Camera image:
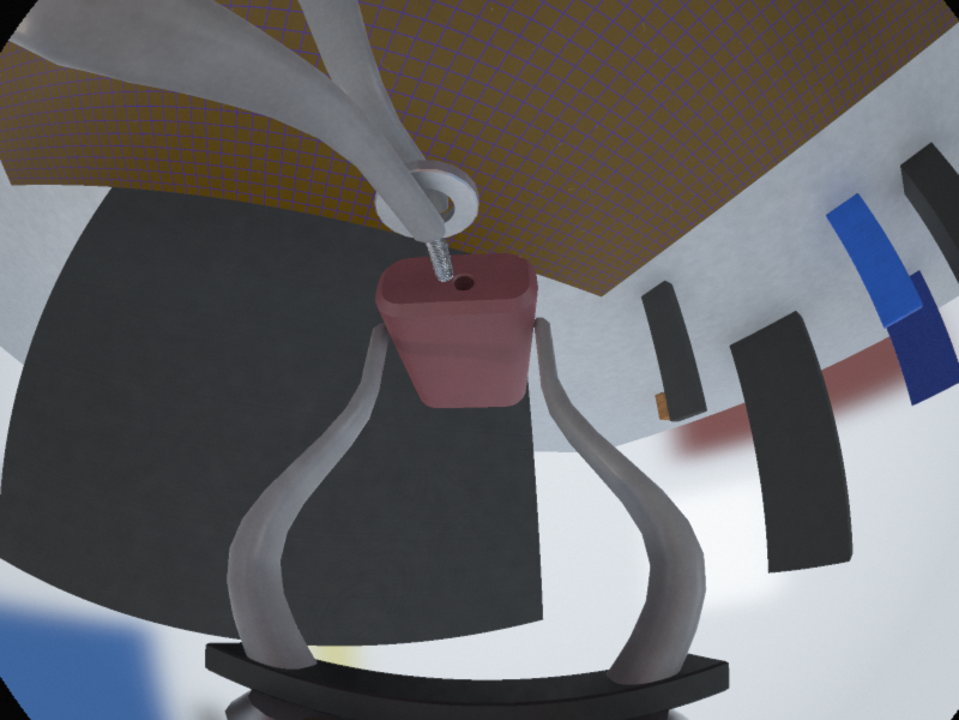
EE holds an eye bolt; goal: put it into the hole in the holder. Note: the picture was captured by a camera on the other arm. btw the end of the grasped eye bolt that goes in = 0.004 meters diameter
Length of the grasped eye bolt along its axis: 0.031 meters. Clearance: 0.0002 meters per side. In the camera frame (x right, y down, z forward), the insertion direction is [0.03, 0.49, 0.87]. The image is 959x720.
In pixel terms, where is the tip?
(444, 274)
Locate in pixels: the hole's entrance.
(463, 281)
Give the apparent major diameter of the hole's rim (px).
20 px
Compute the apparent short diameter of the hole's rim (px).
15 px
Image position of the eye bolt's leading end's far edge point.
(443, 267)
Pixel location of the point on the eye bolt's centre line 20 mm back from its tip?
(429, 213)
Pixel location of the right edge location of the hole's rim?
(473, 280)
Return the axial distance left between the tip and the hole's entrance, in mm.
2.5 mm
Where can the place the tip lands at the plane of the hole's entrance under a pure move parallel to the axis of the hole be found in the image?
(446, 282)
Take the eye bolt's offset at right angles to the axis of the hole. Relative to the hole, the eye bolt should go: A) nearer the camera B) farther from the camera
A
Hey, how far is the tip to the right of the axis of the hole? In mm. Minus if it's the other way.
-3.9
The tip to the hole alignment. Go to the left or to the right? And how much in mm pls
right, 3.9 mm
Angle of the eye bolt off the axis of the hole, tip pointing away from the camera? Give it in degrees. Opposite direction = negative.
11
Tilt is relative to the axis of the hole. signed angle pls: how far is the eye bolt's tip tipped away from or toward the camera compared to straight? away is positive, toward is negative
+11°
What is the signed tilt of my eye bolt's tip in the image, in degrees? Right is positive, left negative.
2°
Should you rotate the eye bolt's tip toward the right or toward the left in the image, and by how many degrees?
Toward the left, 2°
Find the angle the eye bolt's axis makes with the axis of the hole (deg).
11°
